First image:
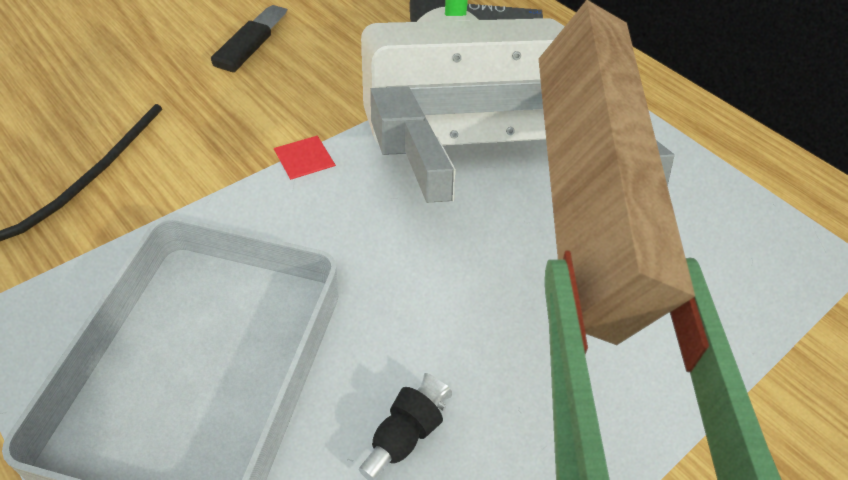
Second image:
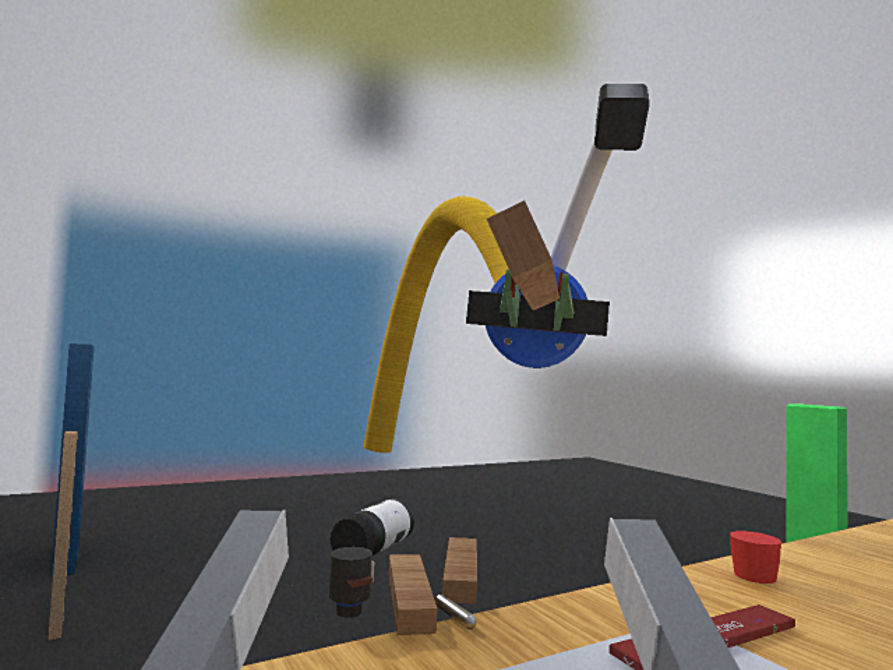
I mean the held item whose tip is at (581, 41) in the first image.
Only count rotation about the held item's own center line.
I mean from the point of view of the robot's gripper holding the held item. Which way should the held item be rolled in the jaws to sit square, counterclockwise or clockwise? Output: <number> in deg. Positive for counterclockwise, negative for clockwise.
+29
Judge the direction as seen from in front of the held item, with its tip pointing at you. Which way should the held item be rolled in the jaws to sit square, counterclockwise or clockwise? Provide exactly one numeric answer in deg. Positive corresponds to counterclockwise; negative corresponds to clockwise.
-29
